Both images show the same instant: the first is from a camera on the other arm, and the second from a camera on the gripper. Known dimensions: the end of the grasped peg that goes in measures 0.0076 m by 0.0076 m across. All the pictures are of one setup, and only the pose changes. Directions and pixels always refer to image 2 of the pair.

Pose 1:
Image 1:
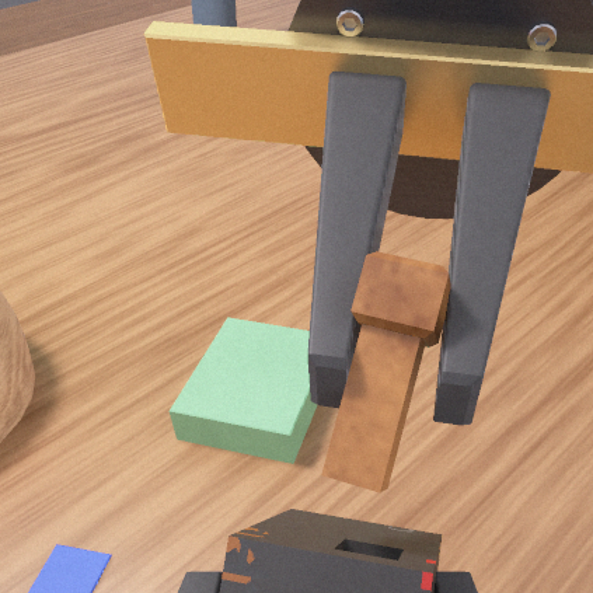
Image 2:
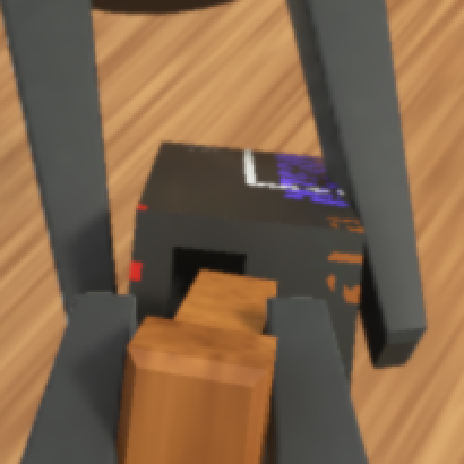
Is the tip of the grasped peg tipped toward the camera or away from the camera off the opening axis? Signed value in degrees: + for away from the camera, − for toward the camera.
0
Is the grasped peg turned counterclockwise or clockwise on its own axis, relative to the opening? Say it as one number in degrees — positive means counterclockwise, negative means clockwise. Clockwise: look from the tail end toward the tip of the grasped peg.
-1
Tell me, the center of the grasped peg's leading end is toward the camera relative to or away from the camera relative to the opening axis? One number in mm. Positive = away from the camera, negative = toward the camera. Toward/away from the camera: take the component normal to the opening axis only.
0
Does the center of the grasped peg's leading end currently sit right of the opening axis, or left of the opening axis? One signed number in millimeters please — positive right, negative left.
3
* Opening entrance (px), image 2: (206, 287)
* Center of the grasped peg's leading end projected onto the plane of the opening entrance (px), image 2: (234, 290)

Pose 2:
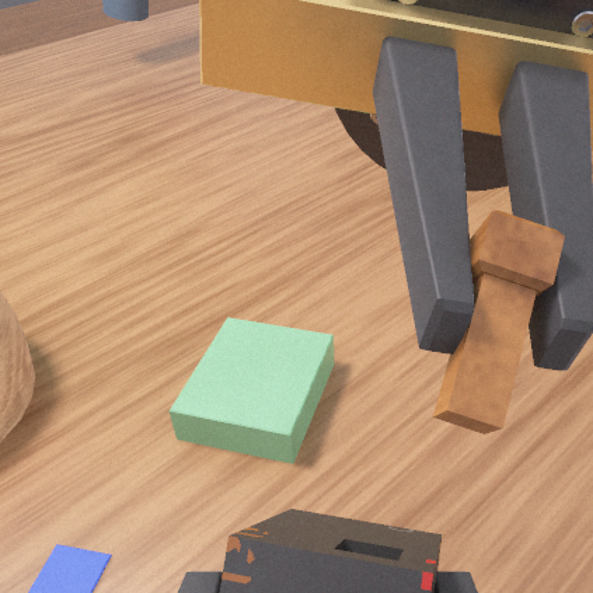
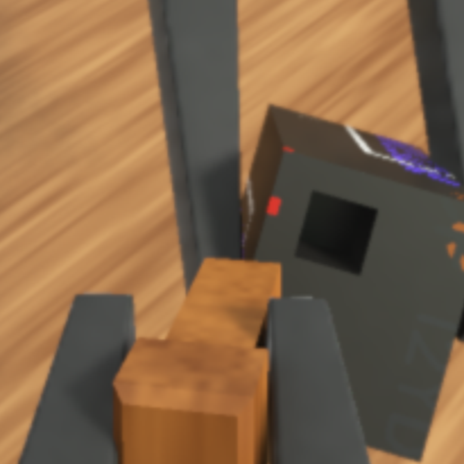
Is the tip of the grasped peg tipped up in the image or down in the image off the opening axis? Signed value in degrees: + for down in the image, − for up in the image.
-8
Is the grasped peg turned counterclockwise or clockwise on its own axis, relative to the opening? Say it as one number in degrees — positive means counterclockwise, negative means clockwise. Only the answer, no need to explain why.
15
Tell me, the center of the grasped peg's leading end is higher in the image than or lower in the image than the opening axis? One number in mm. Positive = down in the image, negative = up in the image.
2
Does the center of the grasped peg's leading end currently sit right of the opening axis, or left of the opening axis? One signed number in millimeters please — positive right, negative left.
-11
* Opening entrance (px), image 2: (336, 232)
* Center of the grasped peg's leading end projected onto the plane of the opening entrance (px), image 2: (240, 252)

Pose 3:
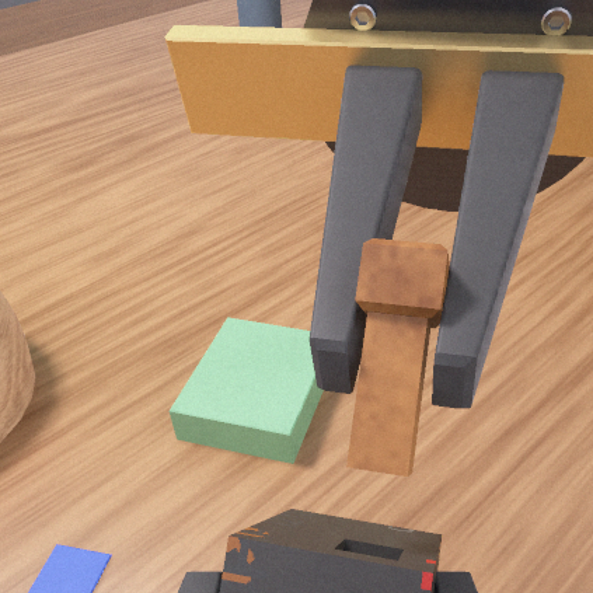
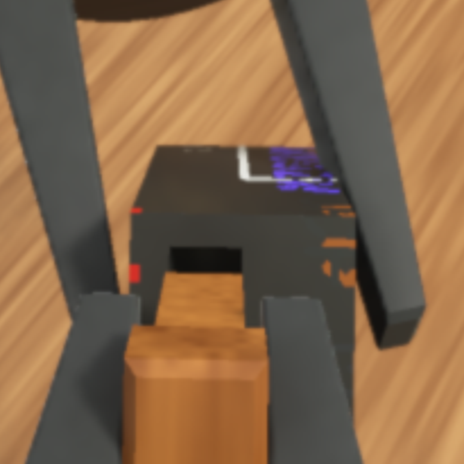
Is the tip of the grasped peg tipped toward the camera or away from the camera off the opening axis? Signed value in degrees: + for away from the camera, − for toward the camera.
0
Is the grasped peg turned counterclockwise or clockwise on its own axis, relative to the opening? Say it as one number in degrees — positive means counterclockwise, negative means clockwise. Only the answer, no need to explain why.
0
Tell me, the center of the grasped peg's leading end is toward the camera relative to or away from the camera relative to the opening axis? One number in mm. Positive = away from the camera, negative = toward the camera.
0
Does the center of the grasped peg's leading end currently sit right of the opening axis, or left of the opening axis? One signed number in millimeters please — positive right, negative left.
0
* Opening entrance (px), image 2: (205, 283)
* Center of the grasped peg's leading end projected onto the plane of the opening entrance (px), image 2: (205, 283)

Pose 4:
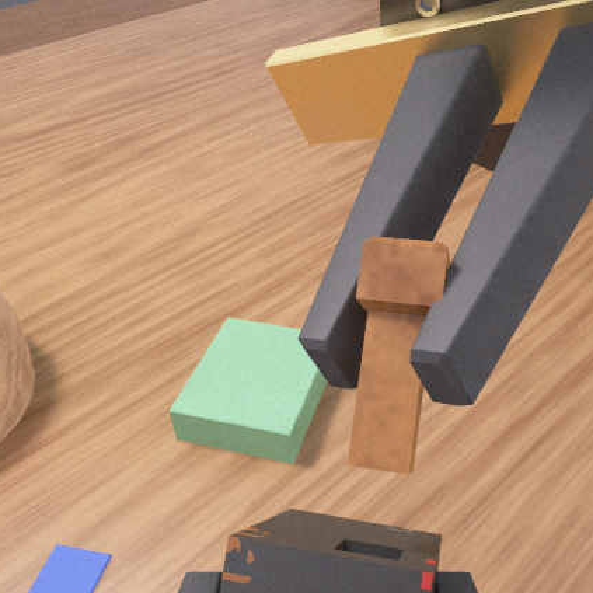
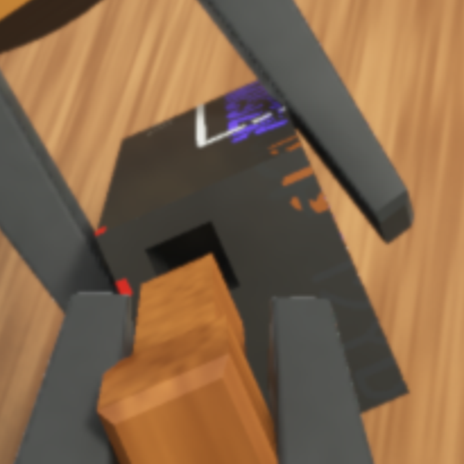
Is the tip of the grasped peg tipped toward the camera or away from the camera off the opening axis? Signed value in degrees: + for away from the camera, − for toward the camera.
0
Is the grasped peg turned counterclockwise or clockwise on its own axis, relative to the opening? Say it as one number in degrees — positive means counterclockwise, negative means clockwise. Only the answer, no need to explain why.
0
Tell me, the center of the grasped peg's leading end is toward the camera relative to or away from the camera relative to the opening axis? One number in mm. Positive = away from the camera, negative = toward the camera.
0
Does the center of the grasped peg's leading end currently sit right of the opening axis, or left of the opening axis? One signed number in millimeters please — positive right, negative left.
0
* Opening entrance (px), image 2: (192, 267)
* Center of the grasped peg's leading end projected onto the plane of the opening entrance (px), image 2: (192, 268)

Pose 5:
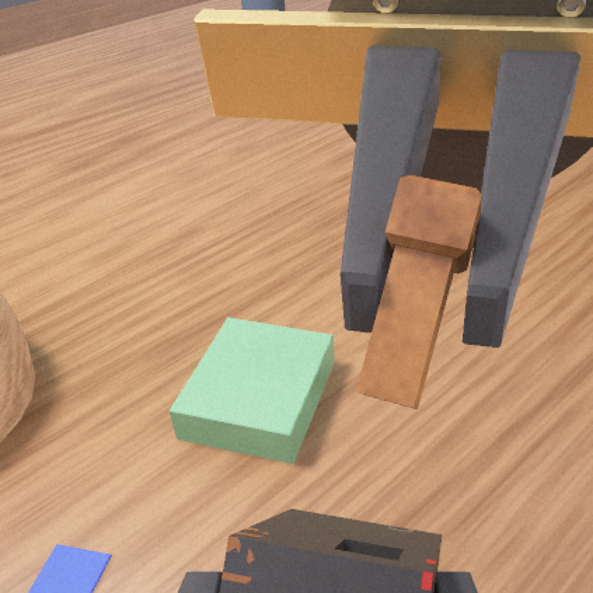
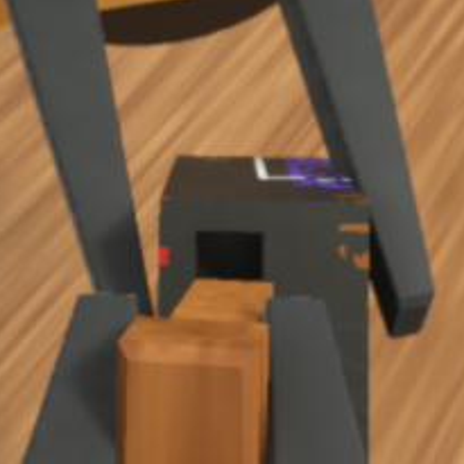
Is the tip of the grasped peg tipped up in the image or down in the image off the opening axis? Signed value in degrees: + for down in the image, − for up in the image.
0
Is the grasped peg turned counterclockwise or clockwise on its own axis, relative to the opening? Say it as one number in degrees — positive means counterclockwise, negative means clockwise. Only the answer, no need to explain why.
0
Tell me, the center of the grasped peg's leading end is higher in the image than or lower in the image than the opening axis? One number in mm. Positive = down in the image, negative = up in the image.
1
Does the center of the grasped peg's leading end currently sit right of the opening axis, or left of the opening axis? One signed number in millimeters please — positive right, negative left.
0
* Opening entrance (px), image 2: (229, 265)
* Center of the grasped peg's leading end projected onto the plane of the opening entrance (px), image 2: (232, 277)
